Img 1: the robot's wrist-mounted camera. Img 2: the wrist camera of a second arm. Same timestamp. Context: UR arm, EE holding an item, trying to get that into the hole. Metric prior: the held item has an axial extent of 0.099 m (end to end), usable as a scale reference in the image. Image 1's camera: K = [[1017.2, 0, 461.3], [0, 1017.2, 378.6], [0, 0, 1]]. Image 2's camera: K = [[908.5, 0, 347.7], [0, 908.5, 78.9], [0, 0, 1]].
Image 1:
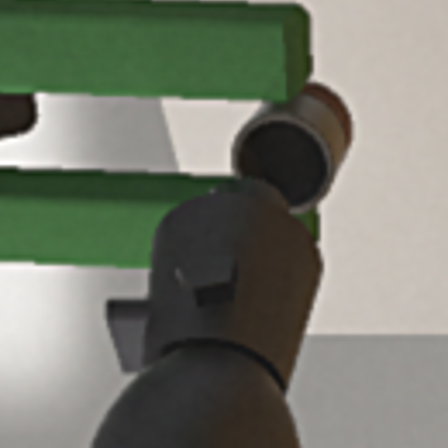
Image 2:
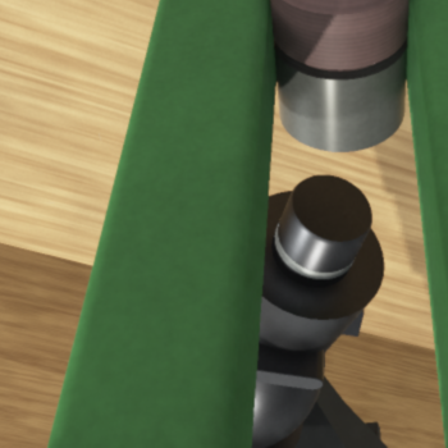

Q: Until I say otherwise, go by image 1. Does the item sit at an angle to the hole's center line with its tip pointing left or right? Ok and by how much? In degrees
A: left, 4°
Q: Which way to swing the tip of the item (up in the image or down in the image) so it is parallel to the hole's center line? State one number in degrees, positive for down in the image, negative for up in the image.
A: 17
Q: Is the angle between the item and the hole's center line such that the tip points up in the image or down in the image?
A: up
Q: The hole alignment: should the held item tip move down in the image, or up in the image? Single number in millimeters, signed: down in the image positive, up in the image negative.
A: -2
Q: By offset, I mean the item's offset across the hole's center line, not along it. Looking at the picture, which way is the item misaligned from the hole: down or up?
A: Down
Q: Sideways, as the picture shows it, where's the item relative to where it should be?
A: Too far left
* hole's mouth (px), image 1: (282, 165)
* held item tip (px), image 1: (247, 211)
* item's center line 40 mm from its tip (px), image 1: (209, 412)
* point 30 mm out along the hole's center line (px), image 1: (239, 232)
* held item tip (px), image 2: (332, 207)
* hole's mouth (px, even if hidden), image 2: (342, 110)
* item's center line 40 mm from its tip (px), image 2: (269, 342)
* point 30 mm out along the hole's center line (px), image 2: (344, 252)
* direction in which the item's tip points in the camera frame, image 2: [0.29, -0.69, -0.66]
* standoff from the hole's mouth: 17 mm
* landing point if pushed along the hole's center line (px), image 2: (329, 119)
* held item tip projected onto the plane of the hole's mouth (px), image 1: (271, 174)
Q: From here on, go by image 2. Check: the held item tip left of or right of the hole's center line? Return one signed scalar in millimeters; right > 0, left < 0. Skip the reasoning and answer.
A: -2
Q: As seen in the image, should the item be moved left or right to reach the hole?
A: Right
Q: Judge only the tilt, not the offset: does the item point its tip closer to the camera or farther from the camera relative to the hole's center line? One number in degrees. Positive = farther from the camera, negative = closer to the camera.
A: -5
